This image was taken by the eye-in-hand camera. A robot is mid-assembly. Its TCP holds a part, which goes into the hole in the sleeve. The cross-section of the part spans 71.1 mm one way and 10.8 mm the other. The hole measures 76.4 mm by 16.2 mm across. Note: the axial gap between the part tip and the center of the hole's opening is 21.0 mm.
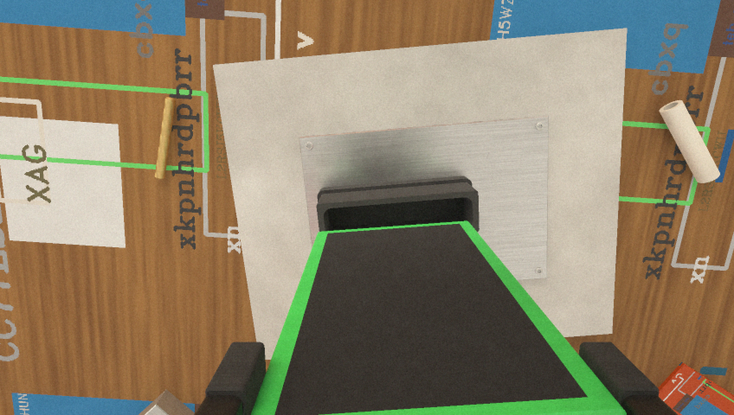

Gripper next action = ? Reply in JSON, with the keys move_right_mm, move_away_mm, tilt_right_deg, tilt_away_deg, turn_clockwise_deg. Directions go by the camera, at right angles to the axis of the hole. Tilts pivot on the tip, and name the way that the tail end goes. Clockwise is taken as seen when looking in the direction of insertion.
{"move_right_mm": 4.3, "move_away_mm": -2.4, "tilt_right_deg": 0, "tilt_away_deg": 0, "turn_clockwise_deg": 0}
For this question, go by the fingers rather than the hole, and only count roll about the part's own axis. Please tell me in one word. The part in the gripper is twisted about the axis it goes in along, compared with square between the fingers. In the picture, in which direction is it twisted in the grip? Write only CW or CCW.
CCW
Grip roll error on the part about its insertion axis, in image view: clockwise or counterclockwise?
counterclockwise
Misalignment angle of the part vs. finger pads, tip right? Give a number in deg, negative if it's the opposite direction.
0
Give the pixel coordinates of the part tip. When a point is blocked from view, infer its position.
(393, 236)
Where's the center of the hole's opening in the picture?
(398, 218)
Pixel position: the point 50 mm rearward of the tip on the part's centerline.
(401, 277)
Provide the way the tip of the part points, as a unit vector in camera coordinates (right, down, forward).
[0.00, -0.24, 0.97]
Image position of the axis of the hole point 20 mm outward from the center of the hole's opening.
(401, 229)
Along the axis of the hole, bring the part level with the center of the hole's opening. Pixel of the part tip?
(391, 224)
